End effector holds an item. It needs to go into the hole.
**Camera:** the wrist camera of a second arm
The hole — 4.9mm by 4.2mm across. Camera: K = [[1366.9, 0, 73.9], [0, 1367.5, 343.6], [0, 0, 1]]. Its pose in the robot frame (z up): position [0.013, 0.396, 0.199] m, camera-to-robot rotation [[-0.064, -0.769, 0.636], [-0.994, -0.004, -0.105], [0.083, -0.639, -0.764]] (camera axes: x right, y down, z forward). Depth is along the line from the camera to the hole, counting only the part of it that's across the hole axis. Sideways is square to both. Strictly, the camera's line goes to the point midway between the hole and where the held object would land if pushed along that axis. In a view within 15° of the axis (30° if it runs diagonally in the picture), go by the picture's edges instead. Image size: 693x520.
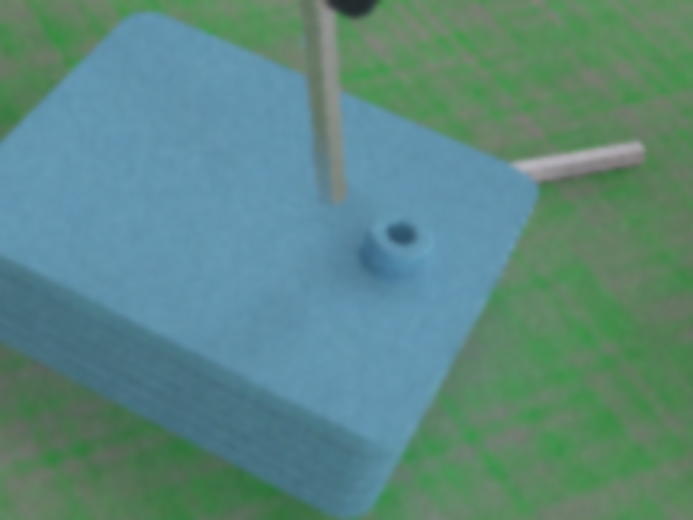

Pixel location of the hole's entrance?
(401, 232)
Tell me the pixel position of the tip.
(331, 198)
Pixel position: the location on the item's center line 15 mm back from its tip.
(324, 100)
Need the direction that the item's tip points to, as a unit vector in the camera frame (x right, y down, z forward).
[0.18, 0.77, 0.62]
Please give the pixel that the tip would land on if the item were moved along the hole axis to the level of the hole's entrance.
(319, 236)
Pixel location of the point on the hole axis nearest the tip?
(415, 194)
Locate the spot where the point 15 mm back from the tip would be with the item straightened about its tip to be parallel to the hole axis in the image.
(358, 112)
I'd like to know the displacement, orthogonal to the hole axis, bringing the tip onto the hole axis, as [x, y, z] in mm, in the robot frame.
[1.0, -12.0, 0.0]
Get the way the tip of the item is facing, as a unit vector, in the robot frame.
[-0.21, -0.24, -0.95]
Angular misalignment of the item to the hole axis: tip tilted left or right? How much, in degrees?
18° right
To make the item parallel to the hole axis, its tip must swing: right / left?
Left
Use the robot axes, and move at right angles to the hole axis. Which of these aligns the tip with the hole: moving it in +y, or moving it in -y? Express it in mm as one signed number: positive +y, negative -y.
-12.0
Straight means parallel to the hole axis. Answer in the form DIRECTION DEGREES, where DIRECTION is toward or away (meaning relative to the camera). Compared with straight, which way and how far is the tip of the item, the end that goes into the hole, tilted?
toward 5
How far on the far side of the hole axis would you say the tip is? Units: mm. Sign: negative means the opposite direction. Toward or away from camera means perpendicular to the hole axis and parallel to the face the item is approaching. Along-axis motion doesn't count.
-5.9
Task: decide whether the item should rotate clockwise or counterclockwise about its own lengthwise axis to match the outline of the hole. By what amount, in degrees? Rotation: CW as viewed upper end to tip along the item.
Hard to tell from this view: somewhere between 26° clockwise and 9° counterclockwise. A closer look or another angle would help.
